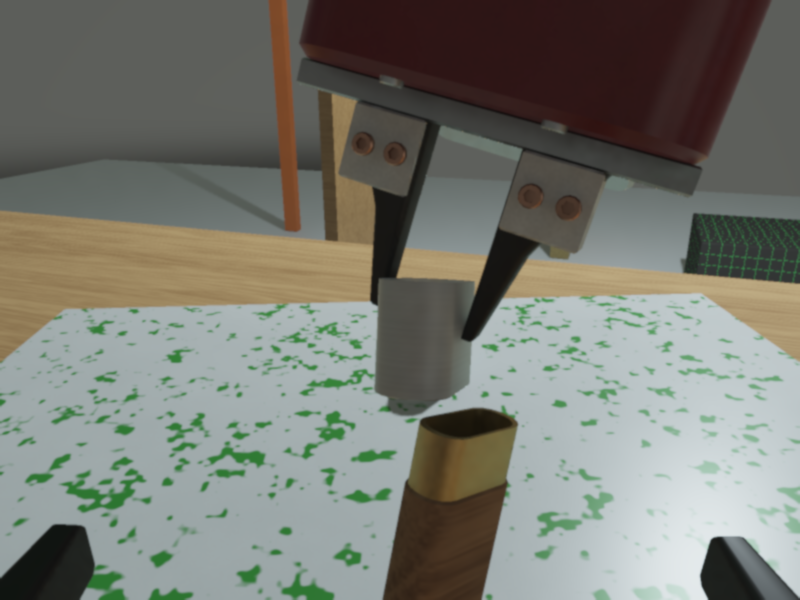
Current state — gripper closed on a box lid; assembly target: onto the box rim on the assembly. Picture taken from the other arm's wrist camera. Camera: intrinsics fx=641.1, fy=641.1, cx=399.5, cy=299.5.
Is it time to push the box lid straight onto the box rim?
No. Swing the box lid's back end 8° right and 6° to the near side, pivoting on its leading end. Twist it 25° clockwise, as seen from its back end. Move the box lid 12 mm right and 11 mm to the near side. Then push it straight on.
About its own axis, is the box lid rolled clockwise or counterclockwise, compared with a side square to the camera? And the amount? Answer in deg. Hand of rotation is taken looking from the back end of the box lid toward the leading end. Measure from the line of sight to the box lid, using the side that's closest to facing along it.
clockwise, 17°
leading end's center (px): [424, 387]
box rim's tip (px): [470, 422]
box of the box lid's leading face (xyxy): [374, 375, 469, 401]
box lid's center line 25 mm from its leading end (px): [429, 281]
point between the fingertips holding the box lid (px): [423, 320]
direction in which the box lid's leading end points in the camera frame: [-0.05, 1.00, 0.06]
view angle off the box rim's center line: 70°
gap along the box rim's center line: 2 mm
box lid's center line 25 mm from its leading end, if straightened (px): [444, 283]
